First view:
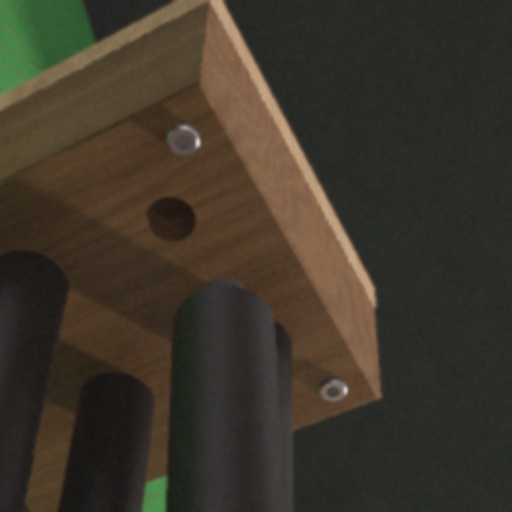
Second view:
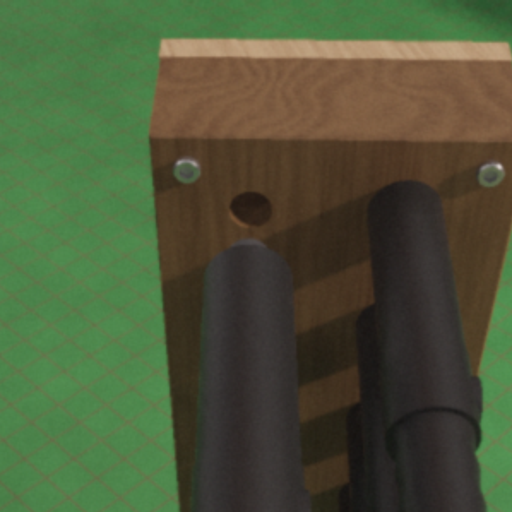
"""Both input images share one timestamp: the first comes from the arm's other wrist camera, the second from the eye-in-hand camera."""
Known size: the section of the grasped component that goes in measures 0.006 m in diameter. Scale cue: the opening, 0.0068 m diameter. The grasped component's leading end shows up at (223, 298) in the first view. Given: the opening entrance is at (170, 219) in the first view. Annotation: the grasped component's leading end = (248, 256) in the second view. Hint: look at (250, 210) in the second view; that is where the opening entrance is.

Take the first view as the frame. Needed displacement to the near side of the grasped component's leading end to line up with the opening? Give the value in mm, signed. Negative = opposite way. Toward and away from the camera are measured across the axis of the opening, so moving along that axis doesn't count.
-5

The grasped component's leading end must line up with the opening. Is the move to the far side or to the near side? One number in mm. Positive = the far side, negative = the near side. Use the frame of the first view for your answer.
5

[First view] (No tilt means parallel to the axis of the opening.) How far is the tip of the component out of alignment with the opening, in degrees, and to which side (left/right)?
3 degrees, left

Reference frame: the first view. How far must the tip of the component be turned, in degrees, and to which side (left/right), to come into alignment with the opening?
3 degrees, right
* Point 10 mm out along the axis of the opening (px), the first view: (165, 262)
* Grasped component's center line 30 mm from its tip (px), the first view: (224, 474)
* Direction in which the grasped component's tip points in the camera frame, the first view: [0.00, -0.73, 0.68]
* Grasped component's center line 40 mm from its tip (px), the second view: (248, 473)
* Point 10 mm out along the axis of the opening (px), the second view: (249, 249)
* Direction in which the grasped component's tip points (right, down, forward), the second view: [0.00, -0.73, 0.68]
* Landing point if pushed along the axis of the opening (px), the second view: (251, 159)
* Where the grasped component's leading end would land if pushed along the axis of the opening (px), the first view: (230, 193)
